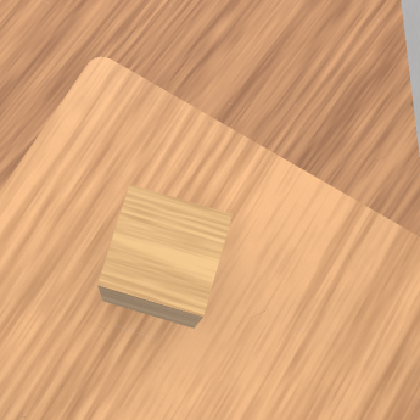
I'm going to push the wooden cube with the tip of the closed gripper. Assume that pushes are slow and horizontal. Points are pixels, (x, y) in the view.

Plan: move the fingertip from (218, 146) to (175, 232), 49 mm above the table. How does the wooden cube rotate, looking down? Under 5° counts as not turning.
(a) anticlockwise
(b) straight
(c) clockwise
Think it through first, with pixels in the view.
In the view, it goes mostly down.
The center of mass is at (163, 260). Projected to the push's height, it's at (164, 254).
The push's line passes through the center of mass.
Pushing down, through the center of mass, slides it with almost no turn.
Answer: b
